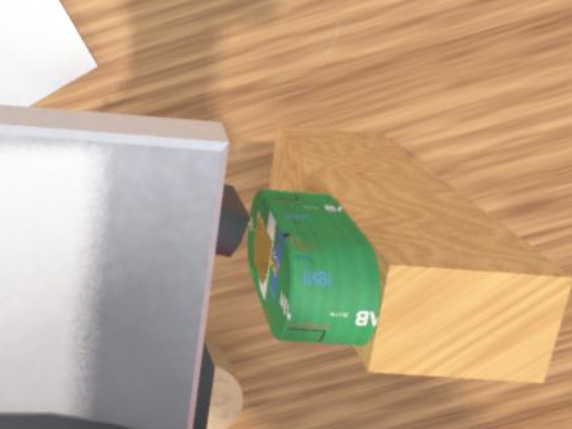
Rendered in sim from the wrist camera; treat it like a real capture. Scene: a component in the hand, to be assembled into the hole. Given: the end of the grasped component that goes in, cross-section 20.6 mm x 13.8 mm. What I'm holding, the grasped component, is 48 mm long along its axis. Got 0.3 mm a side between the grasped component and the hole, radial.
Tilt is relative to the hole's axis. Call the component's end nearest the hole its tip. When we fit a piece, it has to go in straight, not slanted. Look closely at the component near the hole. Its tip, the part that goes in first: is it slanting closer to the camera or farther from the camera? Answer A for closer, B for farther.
B

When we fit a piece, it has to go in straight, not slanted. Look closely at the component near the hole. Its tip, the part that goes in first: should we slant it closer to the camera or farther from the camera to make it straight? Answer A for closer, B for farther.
A

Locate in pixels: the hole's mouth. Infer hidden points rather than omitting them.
[261, 249]

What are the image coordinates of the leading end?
[233, 223]

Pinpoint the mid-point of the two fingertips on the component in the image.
[110, 189]

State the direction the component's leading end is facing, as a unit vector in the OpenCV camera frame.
[0.95, 0.25, 0.18]

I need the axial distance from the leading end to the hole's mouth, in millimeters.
8.0 mm

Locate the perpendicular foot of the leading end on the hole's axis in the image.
[232, 247]
